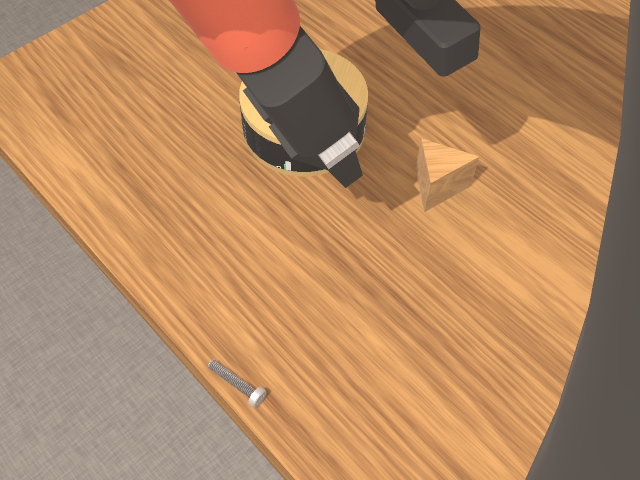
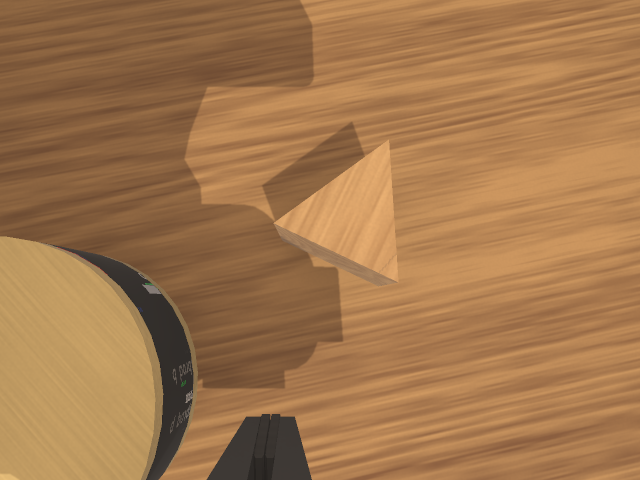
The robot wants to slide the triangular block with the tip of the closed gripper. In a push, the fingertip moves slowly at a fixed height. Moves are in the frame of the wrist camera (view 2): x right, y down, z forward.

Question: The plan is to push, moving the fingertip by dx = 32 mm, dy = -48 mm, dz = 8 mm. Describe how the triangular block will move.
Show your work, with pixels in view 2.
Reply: The push goes from [271, 436] to [392, 246].
In view 2, it goes mostly up.
The center of mass is at [348, 224]. Projected to the push's height, it's at [352, 216].
The push's line passes right of the center of mass.
Pushing up, right of the center of mass, turns it counterclockwise.
Answer: It slides, and turns counterclockwise by about 40° (seen from above).

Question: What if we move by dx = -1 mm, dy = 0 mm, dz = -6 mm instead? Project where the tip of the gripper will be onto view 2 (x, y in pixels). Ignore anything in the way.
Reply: [266, 448]

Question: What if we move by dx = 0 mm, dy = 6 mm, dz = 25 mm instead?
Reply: [281, 416]

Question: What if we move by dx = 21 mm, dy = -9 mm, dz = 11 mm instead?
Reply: [352, 385]
